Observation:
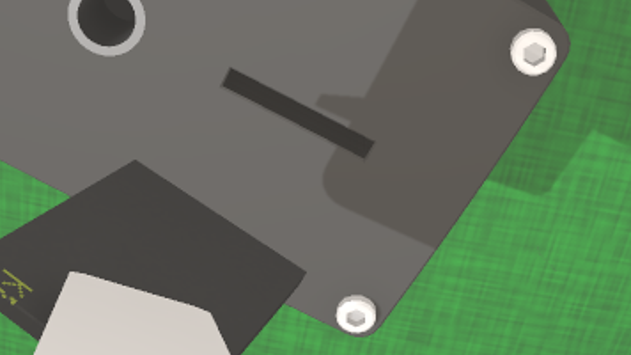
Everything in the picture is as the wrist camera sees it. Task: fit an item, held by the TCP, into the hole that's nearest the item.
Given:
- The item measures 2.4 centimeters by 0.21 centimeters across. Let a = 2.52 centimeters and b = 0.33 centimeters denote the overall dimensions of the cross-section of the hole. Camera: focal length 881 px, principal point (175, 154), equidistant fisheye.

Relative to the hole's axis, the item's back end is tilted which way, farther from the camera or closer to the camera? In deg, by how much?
3° closer
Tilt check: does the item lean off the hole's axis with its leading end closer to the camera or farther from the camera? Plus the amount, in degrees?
3° farther
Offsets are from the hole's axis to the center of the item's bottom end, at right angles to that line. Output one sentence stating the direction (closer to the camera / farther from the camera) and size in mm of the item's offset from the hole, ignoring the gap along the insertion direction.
The item is 1.3 mm closer to the camera.
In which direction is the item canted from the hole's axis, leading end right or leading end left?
Right
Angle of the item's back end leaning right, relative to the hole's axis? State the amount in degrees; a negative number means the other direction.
-16
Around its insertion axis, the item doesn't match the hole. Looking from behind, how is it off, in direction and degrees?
Counter-clockwise by 2°
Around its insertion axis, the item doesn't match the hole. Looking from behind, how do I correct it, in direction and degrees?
Clockwise by 2°
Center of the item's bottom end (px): (216, 220)
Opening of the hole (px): (298, 114)
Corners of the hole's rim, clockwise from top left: (230, 68), (374, 143), (364, 159), (221, 86)
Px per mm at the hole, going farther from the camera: 5.9
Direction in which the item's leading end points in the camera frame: [0.46, -0.28, 0.84]
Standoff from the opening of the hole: 39.2 mm
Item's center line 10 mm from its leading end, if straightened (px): (200, 267)
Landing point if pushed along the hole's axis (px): (259, 95)
